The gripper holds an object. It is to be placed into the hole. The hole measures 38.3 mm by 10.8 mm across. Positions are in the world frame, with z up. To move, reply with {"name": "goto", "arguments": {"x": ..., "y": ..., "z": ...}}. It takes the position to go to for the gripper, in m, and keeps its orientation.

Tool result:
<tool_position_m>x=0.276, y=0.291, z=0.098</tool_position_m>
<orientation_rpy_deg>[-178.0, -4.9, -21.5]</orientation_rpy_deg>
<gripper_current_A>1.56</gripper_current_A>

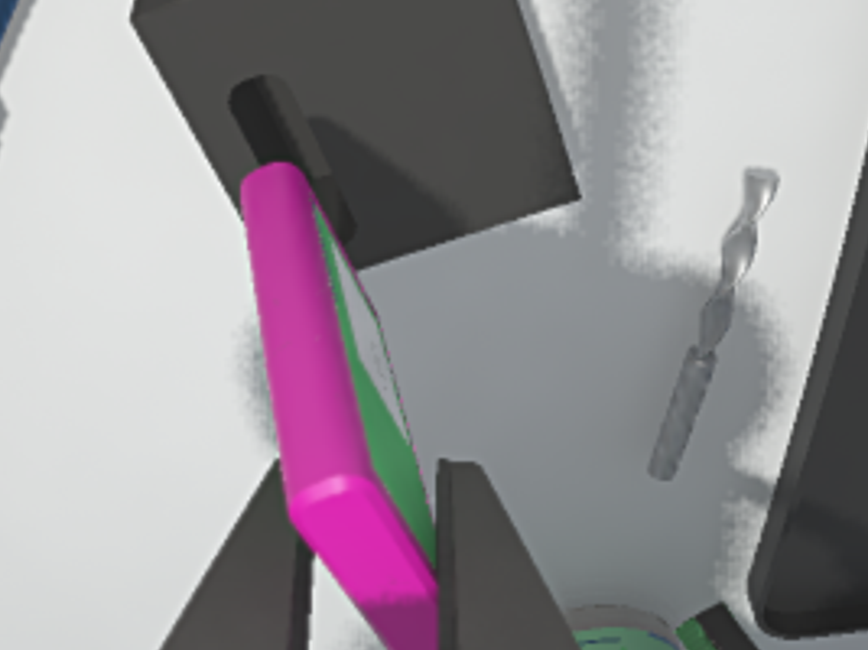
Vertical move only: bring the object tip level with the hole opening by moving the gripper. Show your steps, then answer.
Now at x=0.276, y=0.291, z=0.098
Move by x=0.000, y=0.000, z=-0.027
x: 0.276 + 0.000 = 0.276
y: 0.291 + 0.000 = 0.291
z: 0.098 - 0.027 = 0.071
=> {"name": "goto", "arguments": {"x": 0.276, "y": 0.291, "z": 0.071}}
